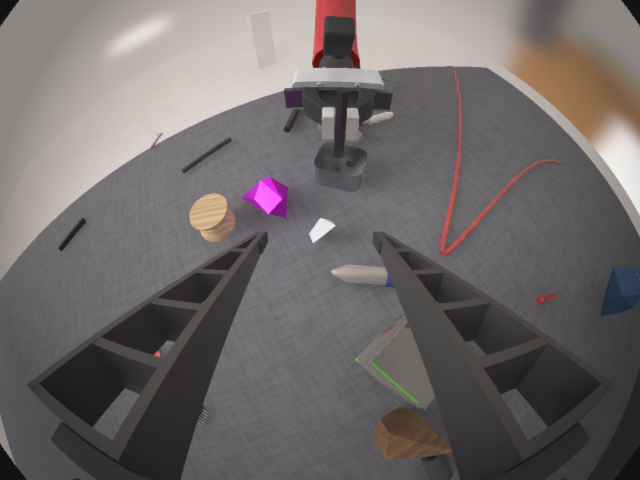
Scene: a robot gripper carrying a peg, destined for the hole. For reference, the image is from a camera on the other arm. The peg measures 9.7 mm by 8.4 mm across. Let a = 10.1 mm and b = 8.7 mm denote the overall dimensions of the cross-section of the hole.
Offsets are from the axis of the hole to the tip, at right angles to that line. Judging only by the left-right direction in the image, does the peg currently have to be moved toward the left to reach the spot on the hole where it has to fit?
No
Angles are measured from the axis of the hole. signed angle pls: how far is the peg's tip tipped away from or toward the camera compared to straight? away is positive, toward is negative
-2°
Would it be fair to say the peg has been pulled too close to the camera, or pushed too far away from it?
pushed
